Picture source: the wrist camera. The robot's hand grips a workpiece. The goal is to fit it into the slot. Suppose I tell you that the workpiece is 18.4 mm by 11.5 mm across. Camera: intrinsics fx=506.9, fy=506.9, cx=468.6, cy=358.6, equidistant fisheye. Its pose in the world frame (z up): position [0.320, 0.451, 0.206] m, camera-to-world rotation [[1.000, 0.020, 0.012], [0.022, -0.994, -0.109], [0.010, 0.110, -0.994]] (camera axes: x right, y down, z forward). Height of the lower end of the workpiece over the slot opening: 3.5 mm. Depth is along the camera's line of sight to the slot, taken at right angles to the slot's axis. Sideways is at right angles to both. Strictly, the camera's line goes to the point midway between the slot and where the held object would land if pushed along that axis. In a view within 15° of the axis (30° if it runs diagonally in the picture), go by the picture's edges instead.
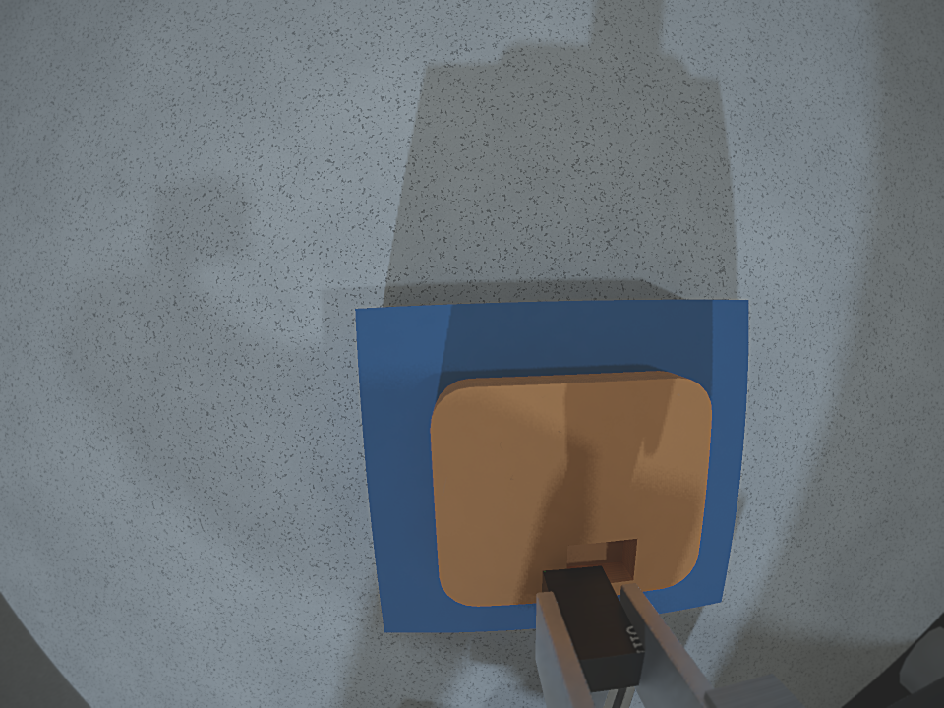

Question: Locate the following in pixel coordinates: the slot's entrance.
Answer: [601, 563]

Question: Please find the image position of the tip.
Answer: [571, 584]

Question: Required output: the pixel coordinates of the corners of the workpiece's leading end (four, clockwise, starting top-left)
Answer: [542, 570], [601, 565], [598, 596], [541, 601]

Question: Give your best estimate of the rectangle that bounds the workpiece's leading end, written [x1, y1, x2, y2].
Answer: [541, 565, 601, 601]

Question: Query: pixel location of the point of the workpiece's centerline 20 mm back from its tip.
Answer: [585, 620]

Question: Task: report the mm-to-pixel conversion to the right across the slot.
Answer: 3.2

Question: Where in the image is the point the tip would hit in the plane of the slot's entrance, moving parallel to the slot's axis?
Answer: [569, 578]

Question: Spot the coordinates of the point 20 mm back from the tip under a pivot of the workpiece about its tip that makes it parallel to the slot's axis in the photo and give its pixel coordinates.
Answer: [585, 620]

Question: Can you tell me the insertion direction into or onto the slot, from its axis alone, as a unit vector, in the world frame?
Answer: [0.00, 0.00, -1.00]

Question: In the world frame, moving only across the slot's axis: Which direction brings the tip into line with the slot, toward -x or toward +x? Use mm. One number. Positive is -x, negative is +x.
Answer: -10.0

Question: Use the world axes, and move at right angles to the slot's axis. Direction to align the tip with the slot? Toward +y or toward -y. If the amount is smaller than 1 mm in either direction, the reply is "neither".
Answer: +y

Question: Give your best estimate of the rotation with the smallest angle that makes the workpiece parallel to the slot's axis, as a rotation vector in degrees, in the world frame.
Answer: [0, 0, 0]

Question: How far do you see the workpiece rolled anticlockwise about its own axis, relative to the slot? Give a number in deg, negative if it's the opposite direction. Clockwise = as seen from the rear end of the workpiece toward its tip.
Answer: 0

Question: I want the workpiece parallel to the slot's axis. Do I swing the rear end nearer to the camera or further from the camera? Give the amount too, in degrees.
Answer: 0°

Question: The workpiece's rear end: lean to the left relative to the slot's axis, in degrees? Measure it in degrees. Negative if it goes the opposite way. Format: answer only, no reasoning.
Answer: 0

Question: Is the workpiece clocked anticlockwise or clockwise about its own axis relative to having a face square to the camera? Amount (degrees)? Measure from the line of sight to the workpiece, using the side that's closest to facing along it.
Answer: 20° clockwise
